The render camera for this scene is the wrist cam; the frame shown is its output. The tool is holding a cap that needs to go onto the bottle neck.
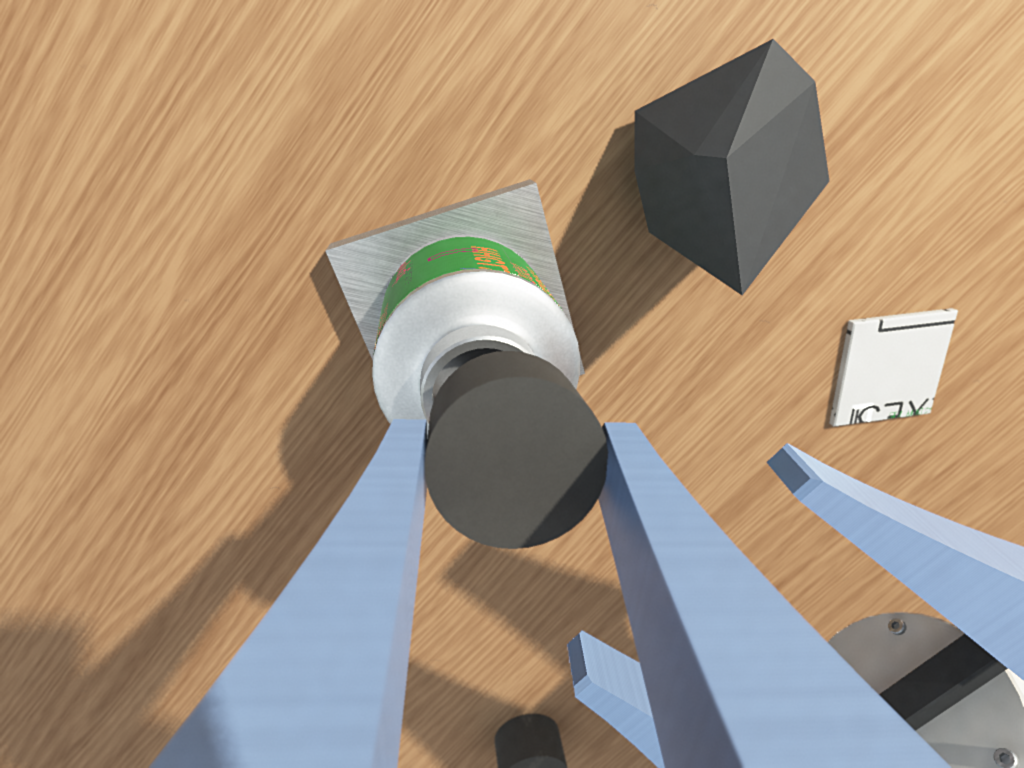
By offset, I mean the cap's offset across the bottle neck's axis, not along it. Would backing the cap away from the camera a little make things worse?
Yes

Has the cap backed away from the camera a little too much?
Yes

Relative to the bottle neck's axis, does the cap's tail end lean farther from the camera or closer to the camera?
Closer

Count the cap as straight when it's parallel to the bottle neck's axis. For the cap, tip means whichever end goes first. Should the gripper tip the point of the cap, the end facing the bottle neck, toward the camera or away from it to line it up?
Toward the camera
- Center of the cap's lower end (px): (506, 426)
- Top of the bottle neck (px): (484, 396)
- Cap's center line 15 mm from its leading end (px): (513, 449)
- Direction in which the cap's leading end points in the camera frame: [-0.10, -0.26, 0.96]
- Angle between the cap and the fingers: 14 degrees
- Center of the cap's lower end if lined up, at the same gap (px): (490, 424)
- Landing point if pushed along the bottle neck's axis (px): (498, 398)
